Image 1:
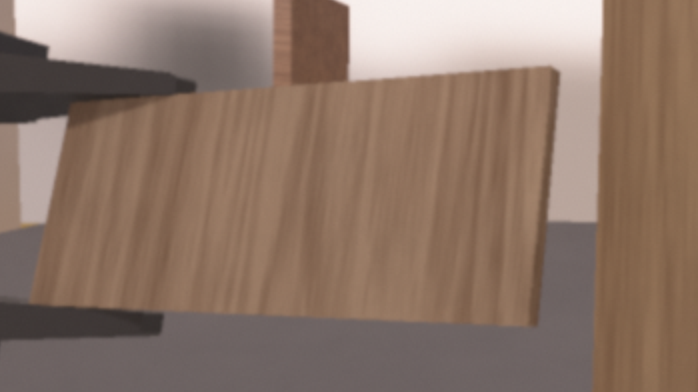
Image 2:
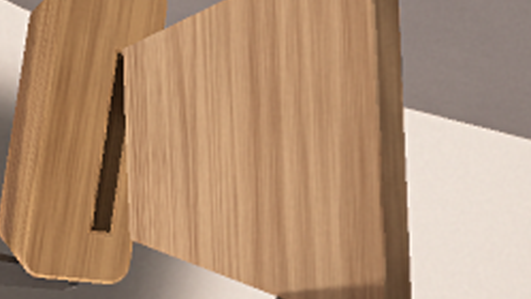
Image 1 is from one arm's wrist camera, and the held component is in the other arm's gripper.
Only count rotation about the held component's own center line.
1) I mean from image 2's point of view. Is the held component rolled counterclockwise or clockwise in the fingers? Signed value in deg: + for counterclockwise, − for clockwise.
4

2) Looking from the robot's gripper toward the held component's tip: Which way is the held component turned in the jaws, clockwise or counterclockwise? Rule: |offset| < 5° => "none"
none

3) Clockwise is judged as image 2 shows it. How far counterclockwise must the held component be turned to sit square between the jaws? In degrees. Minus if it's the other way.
-4

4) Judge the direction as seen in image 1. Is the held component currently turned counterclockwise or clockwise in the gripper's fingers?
Clockwise
